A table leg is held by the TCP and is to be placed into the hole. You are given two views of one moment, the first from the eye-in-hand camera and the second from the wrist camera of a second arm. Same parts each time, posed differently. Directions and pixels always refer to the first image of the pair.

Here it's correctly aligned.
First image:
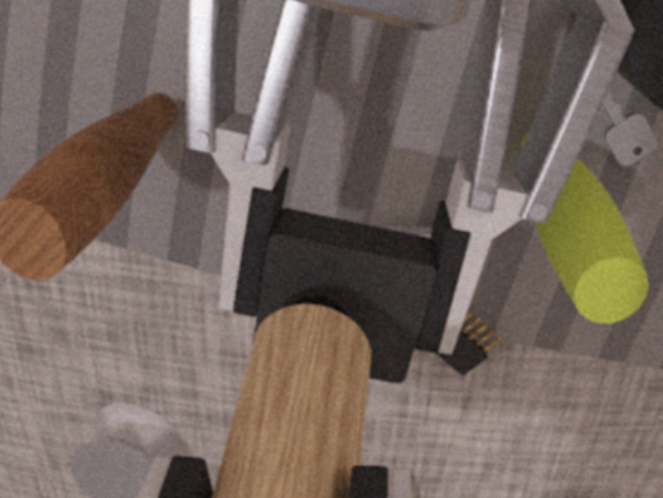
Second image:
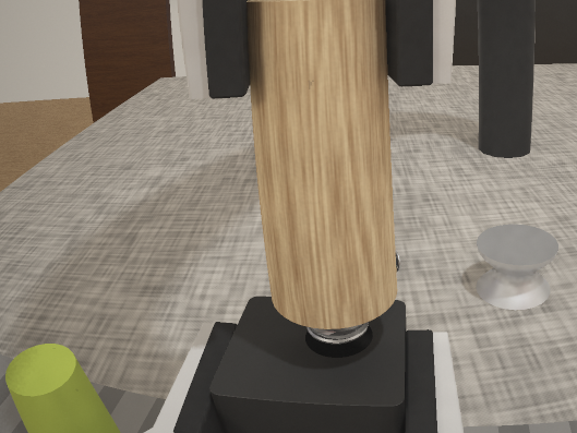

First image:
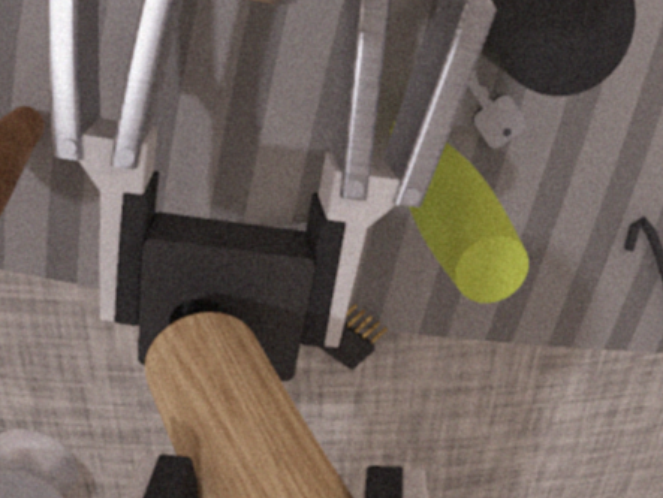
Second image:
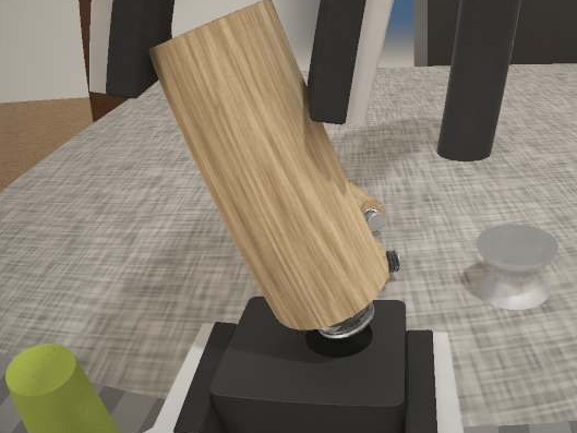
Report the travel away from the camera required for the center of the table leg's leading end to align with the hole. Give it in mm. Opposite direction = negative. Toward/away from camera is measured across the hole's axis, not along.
-2.9

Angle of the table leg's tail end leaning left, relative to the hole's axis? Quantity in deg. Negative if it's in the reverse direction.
-18

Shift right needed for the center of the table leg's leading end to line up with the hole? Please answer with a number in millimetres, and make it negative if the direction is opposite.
+1.9
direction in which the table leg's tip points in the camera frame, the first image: [-0.49, -0.32, 0.81]

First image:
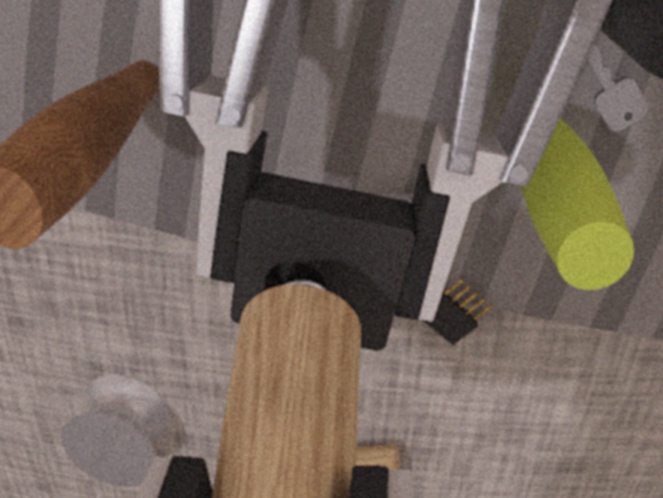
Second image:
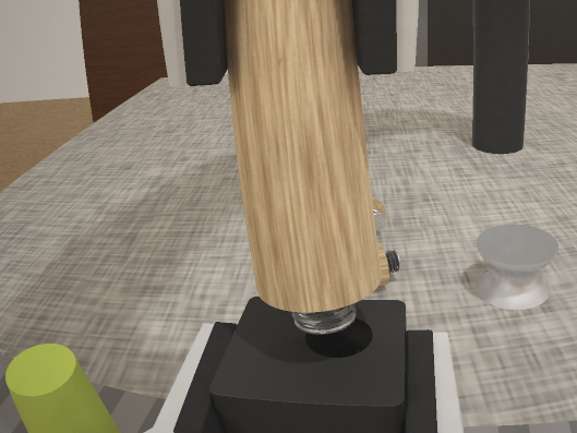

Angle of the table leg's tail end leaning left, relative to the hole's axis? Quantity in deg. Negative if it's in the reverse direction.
-4

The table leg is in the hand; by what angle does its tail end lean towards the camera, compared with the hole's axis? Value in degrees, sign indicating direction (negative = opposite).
-6

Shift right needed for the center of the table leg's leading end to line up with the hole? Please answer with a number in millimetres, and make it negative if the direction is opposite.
-2.9
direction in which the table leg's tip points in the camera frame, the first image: [-0.04, -0.49, 0.87]
